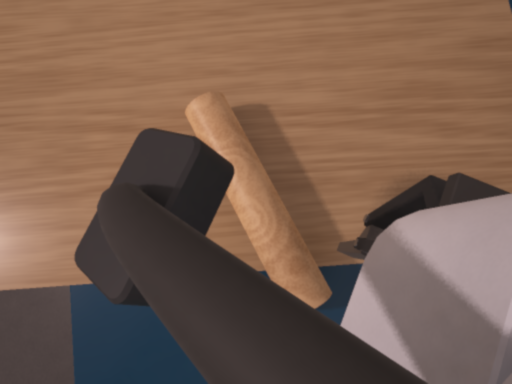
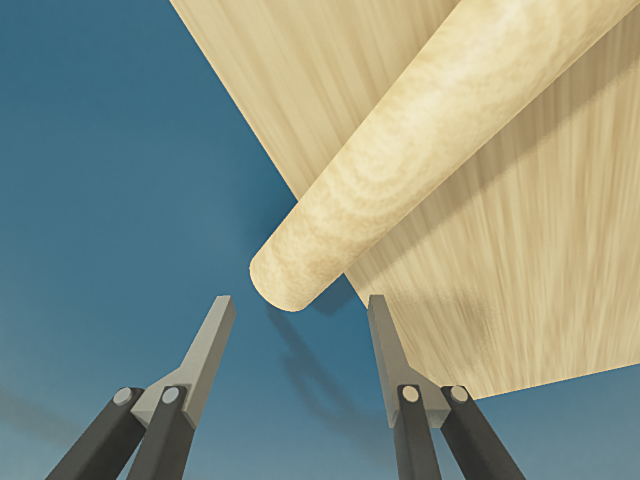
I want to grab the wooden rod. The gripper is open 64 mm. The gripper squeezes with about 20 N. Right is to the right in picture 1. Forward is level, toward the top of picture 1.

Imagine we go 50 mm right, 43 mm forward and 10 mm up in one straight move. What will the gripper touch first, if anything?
Nothing
